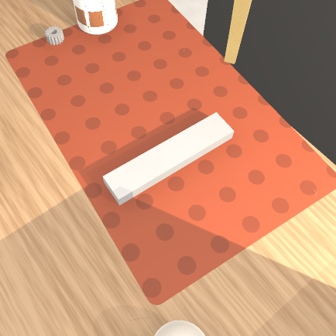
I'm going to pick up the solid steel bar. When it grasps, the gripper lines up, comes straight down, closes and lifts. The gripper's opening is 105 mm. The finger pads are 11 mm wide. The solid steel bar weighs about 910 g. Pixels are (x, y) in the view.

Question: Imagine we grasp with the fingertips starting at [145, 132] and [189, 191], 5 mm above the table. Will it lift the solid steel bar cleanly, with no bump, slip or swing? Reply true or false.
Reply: true
